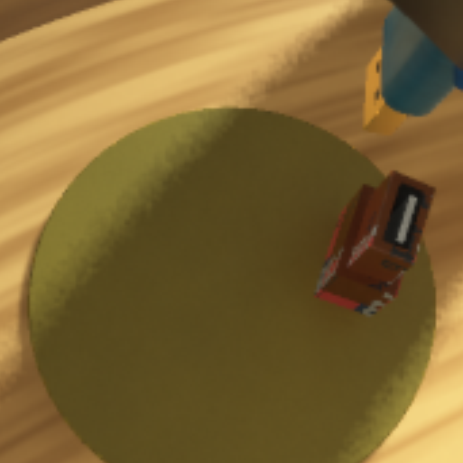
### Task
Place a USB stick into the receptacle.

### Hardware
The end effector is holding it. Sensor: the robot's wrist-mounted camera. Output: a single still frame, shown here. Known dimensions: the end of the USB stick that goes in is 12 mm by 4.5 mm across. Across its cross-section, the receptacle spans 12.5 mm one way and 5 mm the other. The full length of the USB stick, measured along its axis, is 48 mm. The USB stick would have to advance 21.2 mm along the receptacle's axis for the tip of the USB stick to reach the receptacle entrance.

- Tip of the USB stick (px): (378, 100)
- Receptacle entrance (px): (403, 215)
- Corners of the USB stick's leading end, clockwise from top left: (366, 66), (394, 71), (391, 136), (362, 131)
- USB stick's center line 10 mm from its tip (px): (403, 69)
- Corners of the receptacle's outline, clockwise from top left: (400, 181), (425, 192), (407, 250), (382, 240)
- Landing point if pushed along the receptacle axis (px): (339, 157)
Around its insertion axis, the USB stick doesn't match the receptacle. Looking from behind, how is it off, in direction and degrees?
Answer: Counter-clockwise by 15°
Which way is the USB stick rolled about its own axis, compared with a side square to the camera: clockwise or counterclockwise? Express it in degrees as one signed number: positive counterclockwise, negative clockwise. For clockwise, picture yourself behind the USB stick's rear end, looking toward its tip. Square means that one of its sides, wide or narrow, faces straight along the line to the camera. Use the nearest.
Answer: 29
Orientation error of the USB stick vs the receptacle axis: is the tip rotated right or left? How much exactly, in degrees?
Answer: Left, 1°
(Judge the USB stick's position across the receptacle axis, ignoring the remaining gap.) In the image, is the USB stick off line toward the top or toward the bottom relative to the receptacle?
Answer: Toward the top
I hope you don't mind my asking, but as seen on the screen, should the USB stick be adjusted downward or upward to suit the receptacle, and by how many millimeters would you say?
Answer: Downward, 10 mm
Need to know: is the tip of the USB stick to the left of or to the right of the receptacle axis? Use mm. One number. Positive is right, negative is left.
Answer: -12
